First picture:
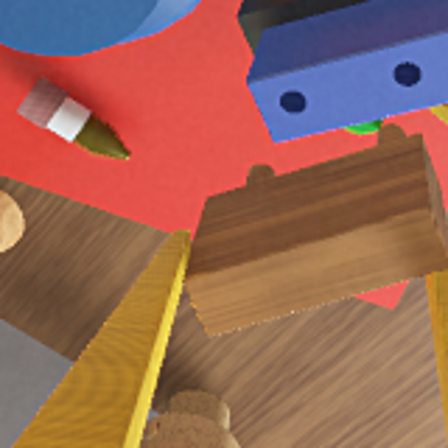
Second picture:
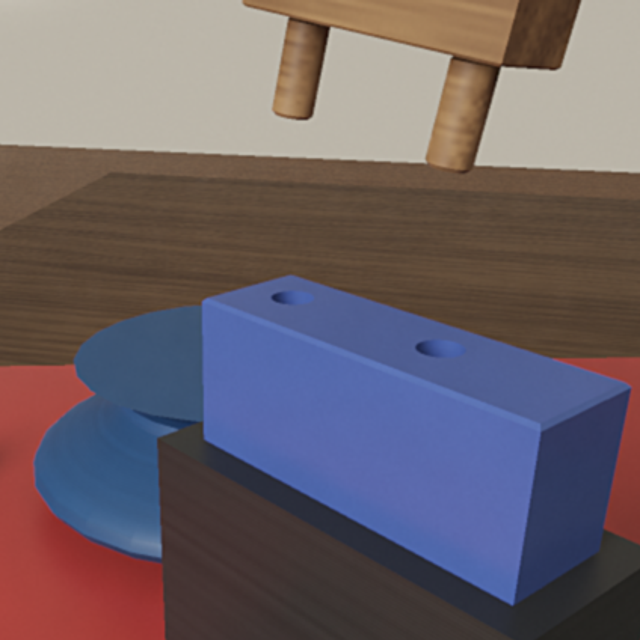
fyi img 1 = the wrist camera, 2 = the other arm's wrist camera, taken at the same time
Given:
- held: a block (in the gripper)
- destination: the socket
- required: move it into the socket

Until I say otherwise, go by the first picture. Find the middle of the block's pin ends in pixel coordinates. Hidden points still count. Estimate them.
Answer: (326, 155)
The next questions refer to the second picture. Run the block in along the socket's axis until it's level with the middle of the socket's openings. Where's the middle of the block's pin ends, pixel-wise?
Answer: (354, 315)
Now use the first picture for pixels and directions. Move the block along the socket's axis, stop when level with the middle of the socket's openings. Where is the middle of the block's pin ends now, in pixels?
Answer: (337, 87)
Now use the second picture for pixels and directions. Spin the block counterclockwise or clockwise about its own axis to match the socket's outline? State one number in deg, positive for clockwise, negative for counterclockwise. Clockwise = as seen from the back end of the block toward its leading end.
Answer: +0.5
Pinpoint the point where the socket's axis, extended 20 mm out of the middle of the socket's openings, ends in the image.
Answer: (369, 182)
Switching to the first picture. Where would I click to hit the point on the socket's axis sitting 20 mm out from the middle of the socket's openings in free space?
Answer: (341, 141)
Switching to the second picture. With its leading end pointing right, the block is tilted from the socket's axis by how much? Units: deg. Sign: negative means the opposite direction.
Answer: -9.4
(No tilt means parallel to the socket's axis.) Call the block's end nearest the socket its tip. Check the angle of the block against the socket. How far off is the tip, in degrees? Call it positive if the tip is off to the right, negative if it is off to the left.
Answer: -9.4°
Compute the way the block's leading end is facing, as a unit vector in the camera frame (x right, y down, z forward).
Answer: [-0.14, 0.87, 0.46]
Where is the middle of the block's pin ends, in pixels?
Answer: (364, 140)
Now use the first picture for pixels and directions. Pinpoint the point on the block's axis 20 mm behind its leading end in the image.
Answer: (321, 210)
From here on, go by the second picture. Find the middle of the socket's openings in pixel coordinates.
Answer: (361, 321)
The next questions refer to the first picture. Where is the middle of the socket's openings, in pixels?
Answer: (349, 88)
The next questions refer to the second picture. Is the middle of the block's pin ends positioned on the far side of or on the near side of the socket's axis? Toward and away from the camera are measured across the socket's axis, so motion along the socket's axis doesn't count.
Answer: Far side
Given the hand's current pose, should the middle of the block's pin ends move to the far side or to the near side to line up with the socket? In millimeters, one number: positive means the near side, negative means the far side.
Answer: +2.6
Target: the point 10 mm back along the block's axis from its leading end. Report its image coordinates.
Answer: (381, 63)
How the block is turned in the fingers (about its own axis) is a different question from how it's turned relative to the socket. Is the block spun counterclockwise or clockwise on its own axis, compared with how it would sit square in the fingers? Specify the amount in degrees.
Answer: Counterclockwise, 23.4°
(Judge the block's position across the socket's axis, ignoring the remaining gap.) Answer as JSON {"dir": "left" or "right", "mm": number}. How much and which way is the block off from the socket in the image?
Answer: {"dir": "left", "mm": 1.1}
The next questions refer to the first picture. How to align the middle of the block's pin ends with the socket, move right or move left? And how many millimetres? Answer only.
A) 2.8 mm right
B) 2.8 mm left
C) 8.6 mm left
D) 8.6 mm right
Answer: A
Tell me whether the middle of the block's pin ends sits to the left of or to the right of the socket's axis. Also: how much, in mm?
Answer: Left, 2.8 mm
